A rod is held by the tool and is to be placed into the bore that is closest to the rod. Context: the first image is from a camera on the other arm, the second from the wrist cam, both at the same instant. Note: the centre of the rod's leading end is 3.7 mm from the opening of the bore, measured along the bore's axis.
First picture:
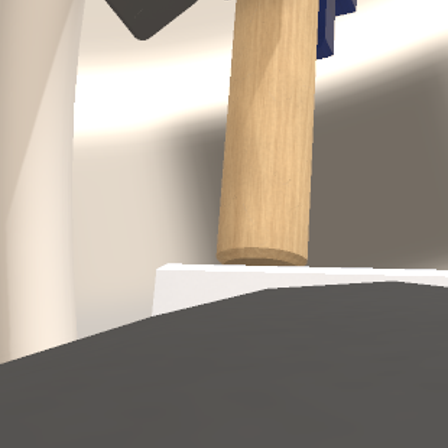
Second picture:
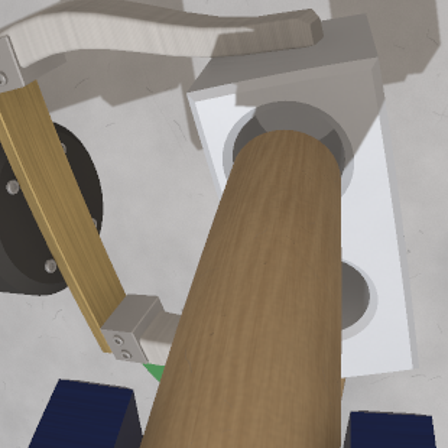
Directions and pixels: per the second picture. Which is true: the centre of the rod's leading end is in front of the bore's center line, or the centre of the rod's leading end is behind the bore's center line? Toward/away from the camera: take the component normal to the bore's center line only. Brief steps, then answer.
The second picture: leading end at (286, 176), bore at (287, 163)
The first picture: leading end at (261, 267), bore at (255, 281)
Let g be the gap along the axis, d the offset away from the second picture's camera, and s the offset to the right in the second picture
s ≈ 0.2 mm
In the second picture it looks 2.8 mm out along the axis: 0.44 g + 0.9 d = 2.8
In the first picture it looks 3.7 mm out along the axis: 0.98 g + 0.11 d - 0.19 s = 3.7
Solving: g = 3.7 mm, d = 1.3 mm
Answer: behind

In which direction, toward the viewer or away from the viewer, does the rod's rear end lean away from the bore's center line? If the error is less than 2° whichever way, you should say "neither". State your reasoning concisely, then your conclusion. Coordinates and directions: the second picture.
Leading end at (286, 176)
50 mm back along its center line: (260, 332)
If it were straight, that would be at (261, 332)
The difference has a component of 0.6 px away from the viewer
At about 5.02 px/mm, that's 0.6 / 5.02 = 0.1 mm
Its rear end leans asin(0.1 / 50) = 0° that way
Answer: neither
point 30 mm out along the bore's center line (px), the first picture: (262, 172)
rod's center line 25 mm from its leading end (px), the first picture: (266, 176)
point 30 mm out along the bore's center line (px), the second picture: (275, 236)
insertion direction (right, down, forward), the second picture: [0.05, -0.57, 0.82]
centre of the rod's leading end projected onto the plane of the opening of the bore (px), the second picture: (287, 168)
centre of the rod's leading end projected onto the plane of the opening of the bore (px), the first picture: (260, 281)

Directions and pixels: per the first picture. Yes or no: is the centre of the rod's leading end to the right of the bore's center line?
yes

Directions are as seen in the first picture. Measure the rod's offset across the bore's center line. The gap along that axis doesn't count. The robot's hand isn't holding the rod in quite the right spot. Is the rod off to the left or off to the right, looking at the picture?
It's off to the right.
